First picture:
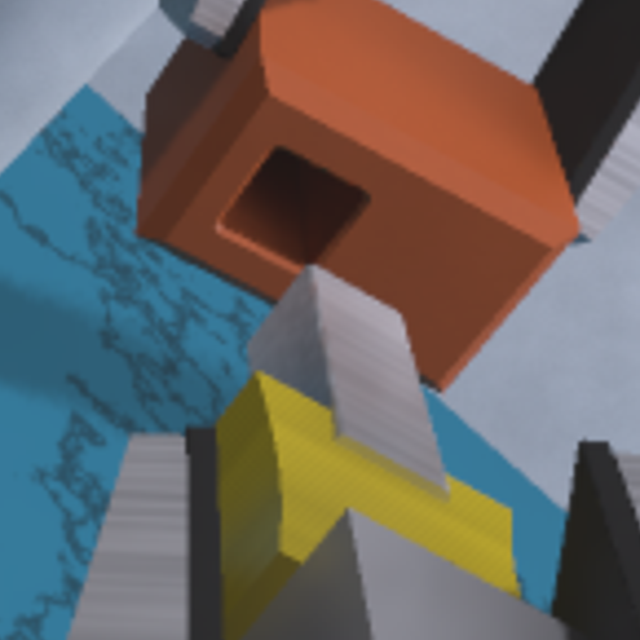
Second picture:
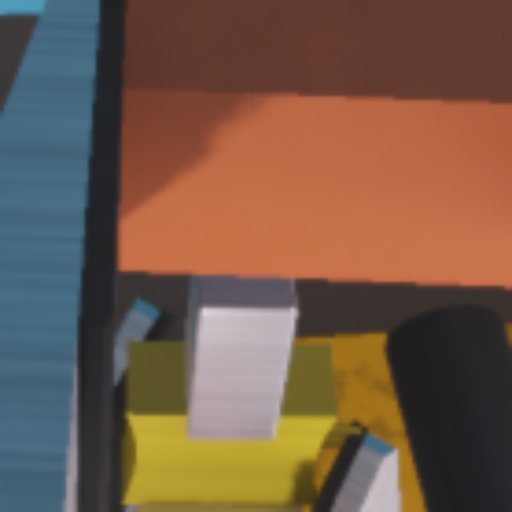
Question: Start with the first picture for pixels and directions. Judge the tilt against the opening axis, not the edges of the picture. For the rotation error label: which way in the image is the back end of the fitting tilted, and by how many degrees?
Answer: Right, 3°

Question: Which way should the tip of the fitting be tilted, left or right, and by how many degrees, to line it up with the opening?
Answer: Right, 3 degrees

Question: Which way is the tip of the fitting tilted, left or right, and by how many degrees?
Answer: Left, 3 degrees

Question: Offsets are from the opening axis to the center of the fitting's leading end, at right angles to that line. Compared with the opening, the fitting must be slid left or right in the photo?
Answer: Left

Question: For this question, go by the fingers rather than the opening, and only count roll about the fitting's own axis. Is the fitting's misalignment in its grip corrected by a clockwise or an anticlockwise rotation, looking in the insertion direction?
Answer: Anticlockwise

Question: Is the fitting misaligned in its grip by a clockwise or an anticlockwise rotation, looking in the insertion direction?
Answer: Clockwise

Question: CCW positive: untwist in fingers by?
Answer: +30°

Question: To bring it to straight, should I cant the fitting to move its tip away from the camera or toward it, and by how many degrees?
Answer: Tip toward the camera, 5°
